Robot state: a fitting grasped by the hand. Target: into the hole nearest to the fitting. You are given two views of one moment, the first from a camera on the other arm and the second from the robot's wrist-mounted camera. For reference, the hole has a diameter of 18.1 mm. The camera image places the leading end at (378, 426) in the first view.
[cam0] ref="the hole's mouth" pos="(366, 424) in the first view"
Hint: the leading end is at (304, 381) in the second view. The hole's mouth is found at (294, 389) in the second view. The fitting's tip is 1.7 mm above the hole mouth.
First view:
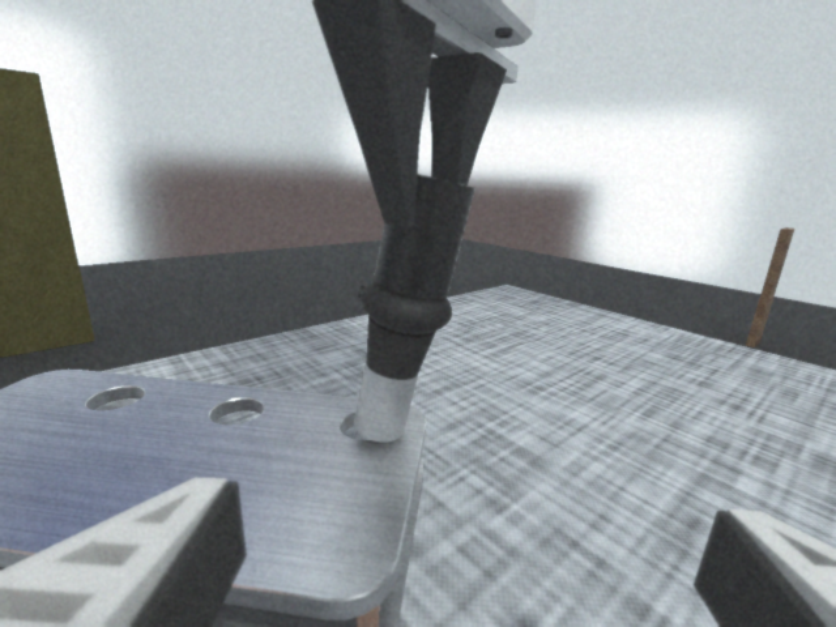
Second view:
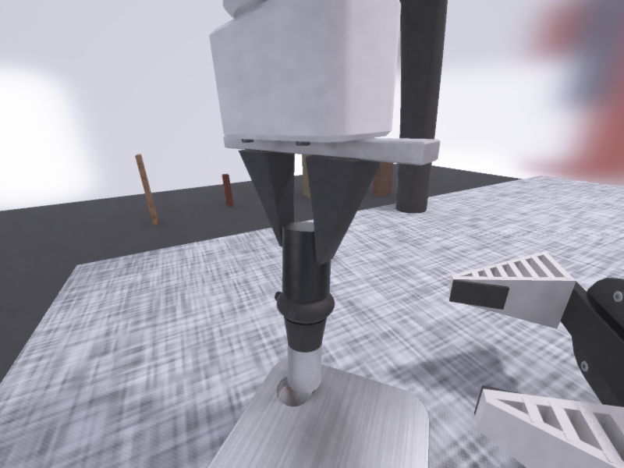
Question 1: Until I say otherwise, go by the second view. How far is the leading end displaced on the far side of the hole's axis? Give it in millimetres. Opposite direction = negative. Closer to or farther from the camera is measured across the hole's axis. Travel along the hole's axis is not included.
3
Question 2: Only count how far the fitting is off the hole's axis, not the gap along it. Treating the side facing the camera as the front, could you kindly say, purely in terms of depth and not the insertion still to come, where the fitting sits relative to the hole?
Behind it
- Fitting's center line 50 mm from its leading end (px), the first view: (410, 288)
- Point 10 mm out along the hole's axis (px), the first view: (366, 399)
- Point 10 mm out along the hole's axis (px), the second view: (293, 375)
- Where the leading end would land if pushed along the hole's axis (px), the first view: (378, 431)
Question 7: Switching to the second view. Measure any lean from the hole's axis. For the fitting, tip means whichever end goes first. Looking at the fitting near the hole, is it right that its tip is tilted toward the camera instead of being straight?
Yes
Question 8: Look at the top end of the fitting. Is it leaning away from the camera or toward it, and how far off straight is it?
Away from the camera, 10 degrees
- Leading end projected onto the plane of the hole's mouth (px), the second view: (304, 383)
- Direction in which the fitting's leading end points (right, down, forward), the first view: [-0.22, 0.92, 0.31]
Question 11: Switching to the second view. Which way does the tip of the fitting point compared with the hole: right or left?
Left
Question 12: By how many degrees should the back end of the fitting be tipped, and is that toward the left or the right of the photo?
4°, toward the left.
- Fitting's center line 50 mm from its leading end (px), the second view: (305, 292)
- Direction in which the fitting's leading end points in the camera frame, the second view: [-0.03, 0.98, 0.22]
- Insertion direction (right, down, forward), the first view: [-0.04, 0.95, 0.31]
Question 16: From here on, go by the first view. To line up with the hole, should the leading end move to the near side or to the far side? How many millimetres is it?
Far side, 4 mm
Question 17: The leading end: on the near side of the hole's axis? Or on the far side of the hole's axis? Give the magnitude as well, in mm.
Near side, 4 mm
